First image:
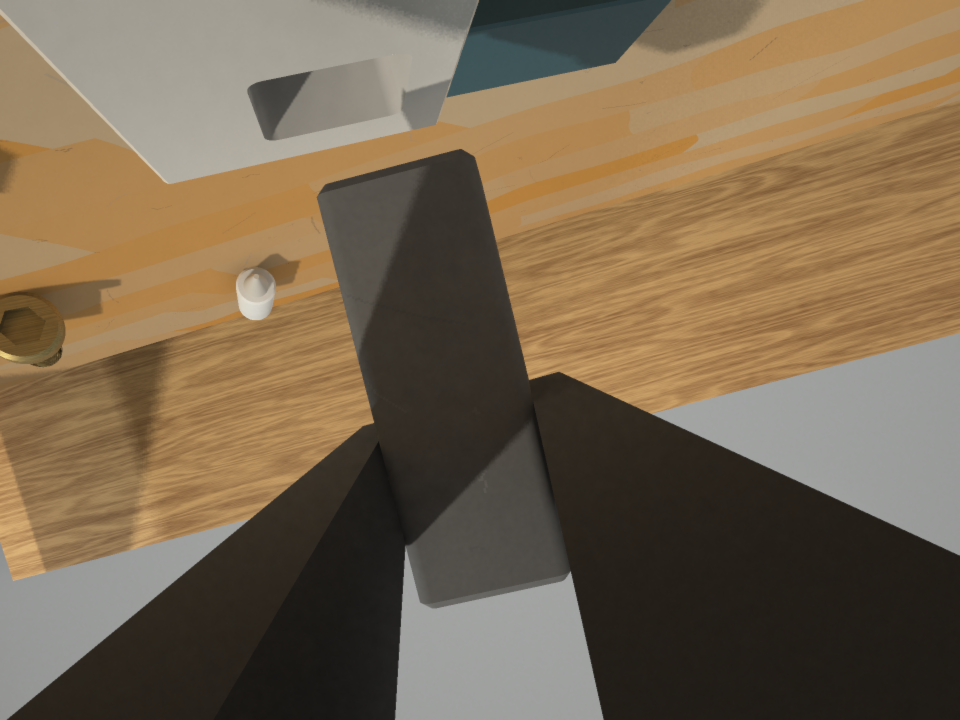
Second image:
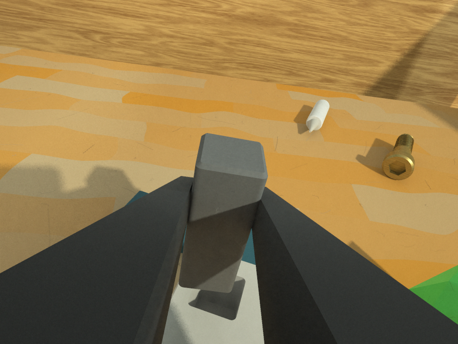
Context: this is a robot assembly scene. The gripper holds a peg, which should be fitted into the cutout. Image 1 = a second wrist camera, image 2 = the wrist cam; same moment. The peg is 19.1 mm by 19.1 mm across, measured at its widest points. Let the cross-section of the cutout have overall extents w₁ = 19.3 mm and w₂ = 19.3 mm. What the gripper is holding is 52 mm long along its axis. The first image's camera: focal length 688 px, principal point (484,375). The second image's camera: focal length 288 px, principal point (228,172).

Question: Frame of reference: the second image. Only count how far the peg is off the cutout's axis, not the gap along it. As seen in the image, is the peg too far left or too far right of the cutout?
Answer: Too far left
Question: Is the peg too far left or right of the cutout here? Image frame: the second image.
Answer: left
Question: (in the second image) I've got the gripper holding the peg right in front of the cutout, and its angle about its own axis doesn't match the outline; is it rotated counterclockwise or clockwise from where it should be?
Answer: It's rotated 14° counterclockwise from where it should be.
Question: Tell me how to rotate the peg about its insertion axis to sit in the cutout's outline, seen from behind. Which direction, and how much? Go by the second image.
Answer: Clockwise, 14 degrees
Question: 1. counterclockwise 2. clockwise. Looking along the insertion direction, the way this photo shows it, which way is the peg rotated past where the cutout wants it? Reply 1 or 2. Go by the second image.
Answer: 1
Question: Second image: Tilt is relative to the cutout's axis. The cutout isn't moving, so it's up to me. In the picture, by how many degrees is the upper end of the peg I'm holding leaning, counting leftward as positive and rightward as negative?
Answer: -2°
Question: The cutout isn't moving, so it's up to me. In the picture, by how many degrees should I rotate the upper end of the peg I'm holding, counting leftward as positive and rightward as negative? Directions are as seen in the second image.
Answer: 2°
